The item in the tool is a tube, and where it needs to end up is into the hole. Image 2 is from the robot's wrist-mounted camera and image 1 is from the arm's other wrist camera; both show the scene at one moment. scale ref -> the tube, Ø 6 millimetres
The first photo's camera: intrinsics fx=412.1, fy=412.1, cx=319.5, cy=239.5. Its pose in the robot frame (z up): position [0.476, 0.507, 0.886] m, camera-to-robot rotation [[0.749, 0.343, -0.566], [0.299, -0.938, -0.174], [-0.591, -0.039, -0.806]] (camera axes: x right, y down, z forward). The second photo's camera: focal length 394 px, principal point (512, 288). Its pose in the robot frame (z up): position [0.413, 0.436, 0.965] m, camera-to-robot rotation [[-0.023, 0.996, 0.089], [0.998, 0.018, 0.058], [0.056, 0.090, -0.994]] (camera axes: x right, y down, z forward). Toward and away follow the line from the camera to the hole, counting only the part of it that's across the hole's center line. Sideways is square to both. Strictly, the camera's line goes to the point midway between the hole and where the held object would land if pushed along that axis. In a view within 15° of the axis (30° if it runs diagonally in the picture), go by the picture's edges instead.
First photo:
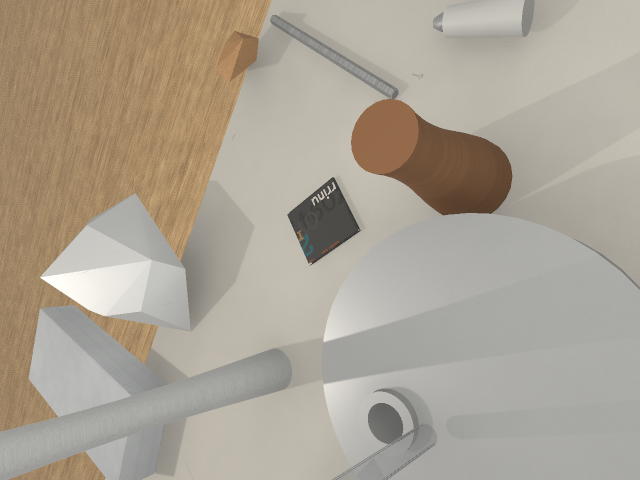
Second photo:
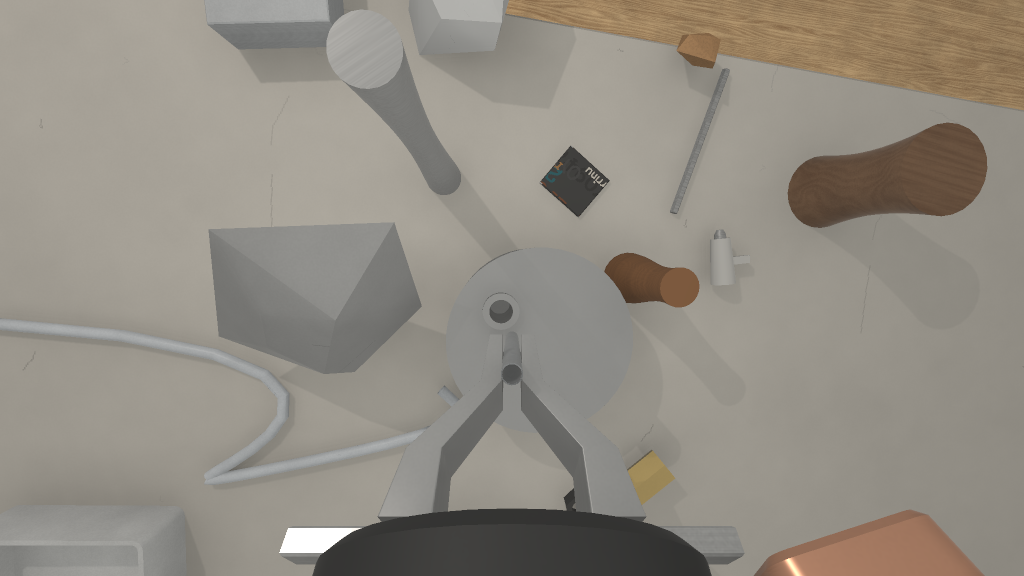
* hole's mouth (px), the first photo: (385, 423)
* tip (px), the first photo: (426, 435)
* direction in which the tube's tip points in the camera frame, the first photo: [0.68, 0.02, 0.73]
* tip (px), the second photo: (511, 337)
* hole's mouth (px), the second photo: (501, 311)
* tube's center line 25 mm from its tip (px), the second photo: (511, 344)
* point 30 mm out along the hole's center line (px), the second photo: (503, 322)
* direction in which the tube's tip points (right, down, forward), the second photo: [0.00, 0.01, 1.00]
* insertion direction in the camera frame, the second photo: [-0.06, -0.09, 0.99]
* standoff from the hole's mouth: 2 mm
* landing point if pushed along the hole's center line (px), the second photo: (511, 336)
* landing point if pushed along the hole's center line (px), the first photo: (429, 432)
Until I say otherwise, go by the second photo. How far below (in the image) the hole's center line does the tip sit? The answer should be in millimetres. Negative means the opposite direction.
+12
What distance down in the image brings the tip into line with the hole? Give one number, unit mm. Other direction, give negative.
-12
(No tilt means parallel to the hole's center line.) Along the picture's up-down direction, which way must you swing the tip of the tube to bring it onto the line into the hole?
Upward
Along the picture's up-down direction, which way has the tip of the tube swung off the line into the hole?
Downward
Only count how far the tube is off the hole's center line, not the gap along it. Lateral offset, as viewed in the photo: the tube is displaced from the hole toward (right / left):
Right
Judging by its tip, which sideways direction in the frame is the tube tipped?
Right
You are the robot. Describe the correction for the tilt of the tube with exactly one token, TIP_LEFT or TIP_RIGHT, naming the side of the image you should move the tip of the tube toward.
TIP_LEFT
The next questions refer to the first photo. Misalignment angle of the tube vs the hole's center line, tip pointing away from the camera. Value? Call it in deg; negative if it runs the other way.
-5
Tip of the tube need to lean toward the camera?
No
